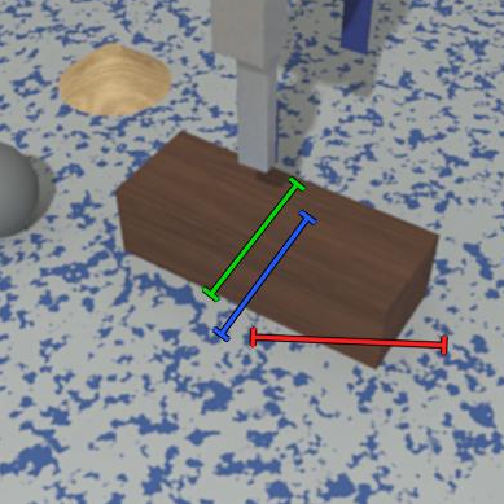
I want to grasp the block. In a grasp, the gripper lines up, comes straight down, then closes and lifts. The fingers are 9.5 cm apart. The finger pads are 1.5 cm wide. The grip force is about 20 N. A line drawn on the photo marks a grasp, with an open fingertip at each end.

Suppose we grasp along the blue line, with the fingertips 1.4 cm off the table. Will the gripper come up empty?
No.
